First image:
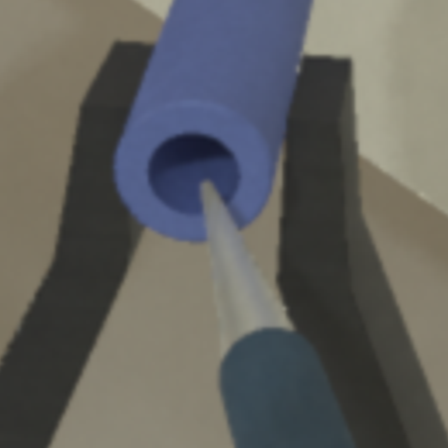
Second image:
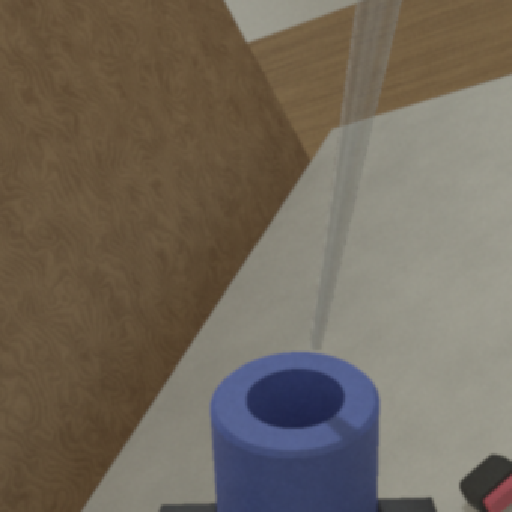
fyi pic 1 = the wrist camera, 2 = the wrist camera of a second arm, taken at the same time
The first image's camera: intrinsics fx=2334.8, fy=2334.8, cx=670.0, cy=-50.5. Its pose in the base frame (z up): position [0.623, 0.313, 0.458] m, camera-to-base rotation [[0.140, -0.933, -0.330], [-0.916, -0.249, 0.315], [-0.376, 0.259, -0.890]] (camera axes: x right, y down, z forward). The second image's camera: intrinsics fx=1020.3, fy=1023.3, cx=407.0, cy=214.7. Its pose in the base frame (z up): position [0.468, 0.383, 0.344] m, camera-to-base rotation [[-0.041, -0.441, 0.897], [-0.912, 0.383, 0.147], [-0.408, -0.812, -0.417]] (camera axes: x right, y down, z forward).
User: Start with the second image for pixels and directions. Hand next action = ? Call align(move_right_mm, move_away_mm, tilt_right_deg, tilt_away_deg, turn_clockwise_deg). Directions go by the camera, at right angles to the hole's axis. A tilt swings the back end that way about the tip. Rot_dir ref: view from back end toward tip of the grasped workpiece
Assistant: align(-1.6, -0.9, -11, -15, 0)
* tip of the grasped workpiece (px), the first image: (206,187)
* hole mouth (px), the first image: (193,174)
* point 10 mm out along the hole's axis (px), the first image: (177,229)
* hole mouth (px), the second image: (295,397)
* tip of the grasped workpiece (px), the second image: (315,348)
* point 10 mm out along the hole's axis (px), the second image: (293,289)
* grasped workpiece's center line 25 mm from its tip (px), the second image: (373,29)
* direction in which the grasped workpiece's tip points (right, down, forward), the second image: [-0.19, 0.96, 0.19]
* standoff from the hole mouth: 4.0 mm
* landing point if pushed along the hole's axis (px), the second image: (315,390)
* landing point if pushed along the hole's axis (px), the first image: (212,165)
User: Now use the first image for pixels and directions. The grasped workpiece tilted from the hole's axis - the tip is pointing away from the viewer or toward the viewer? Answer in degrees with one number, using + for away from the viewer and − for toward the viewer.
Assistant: 17
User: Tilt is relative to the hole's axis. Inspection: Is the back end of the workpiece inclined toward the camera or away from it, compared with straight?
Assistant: The back end is inclined 17° toward the camera.
